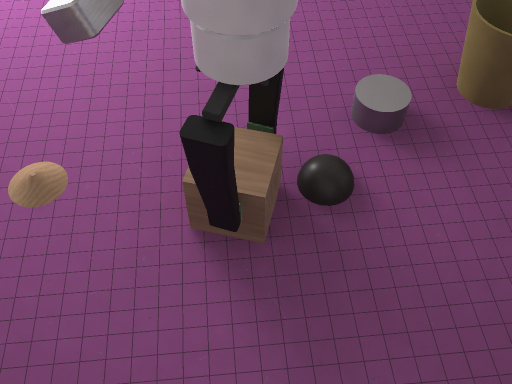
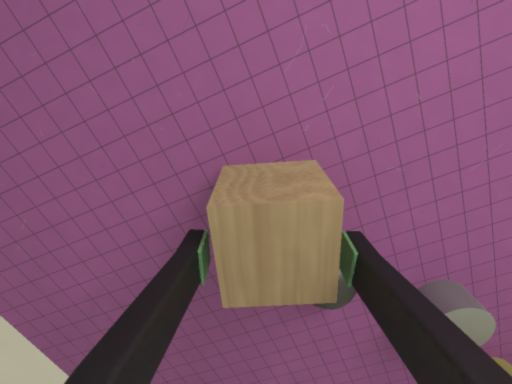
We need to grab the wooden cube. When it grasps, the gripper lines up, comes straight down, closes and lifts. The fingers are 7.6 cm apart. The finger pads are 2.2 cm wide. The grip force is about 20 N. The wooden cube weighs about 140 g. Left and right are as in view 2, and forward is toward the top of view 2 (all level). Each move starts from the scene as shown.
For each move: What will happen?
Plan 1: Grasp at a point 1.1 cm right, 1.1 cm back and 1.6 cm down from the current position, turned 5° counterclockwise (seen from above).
A finger hits the wooden cube on the way in.
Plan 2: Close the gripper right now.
It's held firmly, and lifts cleanly.
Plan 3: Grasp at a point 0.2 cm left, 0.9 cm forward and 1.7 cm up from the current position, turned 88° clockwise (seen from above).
It's held firmly, and lifts cleanly.
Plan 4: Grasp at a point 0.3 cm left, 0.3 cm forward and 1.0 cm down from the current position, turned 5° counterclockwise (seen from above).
It's held firmly, and lifts cleanly.
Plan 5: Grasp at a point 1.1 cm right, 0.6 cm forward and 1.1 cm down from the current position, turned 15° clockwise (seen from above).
A finger hits the wooden cube on the way in.
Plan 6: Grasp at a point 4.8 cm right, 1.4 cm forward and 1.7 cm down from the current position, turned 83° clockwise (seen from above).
The fingers miss it, and close on air.
